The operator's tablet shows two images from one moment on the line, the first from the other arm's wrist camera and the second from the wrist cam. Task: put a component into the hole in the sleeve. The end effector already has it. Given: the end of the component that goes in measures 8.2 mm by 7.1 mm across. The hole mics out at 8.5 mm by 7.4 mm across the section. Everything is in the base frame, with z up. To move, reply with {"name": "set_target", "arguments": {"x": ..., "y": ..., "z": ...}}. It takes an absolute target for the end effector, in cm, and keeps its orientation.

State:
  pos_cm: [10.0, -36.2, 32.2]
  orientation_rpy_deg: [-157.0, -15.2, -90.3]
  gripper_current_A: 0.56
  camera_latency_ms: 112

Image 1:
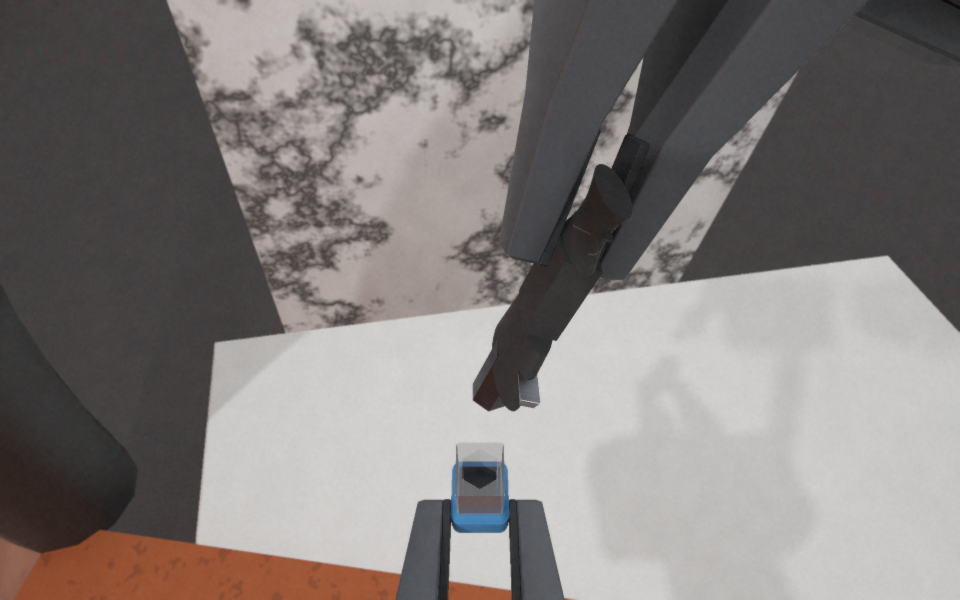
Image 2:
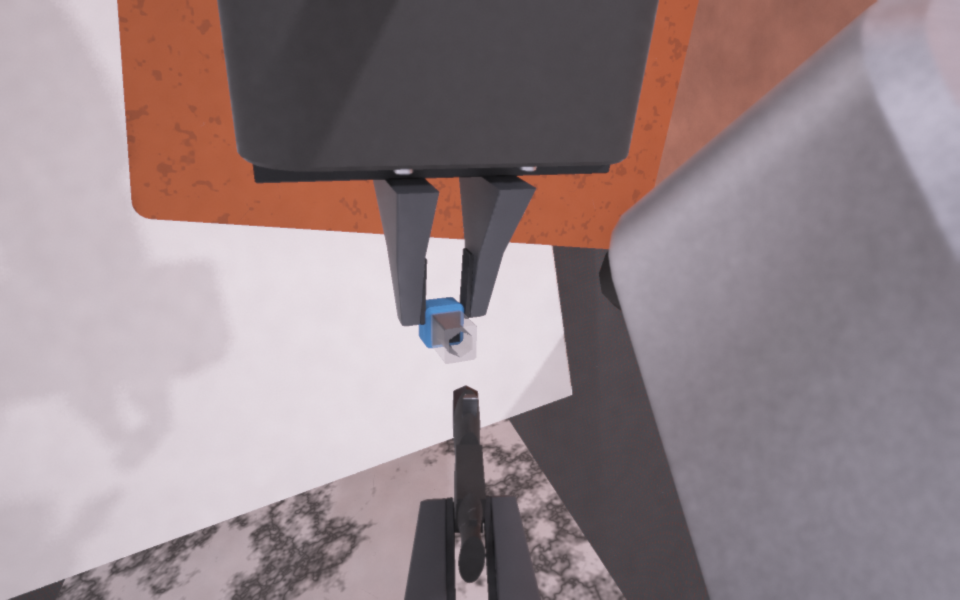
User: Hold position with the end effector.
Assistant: {"name": "set_target", "arguments": {"x": 10.0, "y": -36.2, "z": 32.2}}
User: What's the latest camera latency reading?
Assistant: 112 ms
